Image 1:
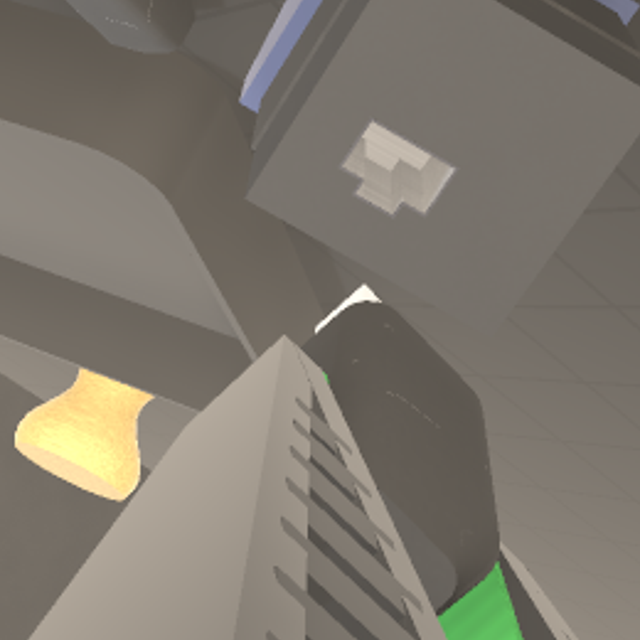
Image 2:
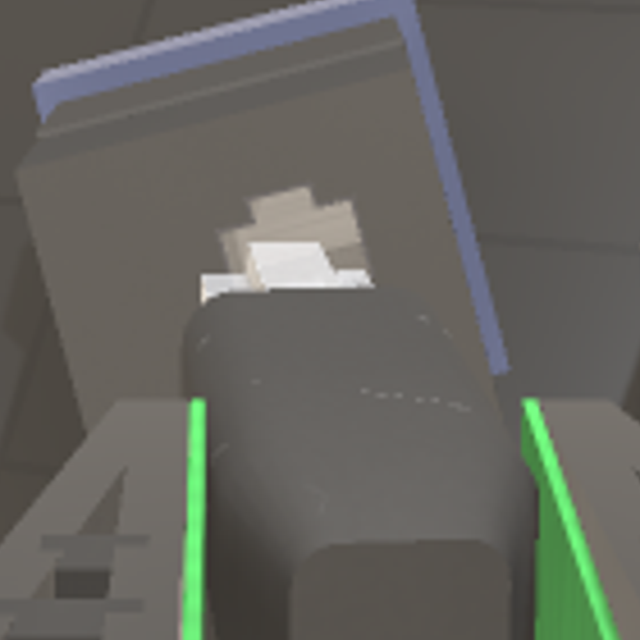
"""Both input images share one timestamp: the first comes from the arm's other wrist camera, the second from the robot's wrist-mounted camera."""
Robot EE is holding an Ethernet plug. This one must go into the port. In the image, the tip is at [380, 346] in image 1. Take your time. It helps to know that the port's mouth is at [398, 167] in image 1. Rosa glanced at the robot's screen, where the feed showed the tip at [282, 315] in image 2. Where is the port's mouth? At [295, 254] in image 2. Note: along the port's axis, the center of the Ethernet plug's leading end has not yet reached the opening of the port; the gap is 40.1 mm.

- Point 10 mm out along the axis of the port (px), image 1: [400, 198]
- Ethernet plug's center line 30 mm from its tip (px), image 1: [372, 468]
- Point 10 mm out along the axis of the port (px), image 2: [295, 279]
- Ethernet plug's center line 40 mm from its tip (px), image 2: [377, 568]
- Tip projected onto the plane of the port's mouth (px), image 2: [285, 206]
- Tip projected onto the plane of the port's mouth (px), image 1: [377, 194]

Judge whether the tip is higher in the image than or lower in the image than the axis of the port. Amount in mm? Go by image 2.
Higher, 4.4 mm

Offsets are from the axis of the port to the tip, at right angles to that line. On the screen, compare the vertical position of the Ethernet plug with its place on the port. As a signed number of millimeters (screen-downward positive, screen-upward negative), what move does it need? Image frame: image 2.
+4.4 mm

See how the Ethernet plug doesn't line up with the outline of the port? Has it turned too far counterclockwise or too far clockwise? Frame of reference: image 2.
clockwise

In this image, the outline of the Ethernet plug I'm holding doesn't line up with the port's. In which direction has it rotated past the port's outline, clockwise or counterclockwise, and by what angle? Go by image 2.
Clockwise, 15°.

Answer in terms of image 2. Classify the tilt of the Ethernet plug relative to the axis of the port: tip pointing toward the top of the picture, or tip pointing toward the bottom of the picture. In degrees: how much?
Up, 5°

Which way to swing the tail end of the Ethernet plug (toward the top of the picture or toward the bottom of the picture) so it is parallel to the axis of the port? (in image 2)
Up
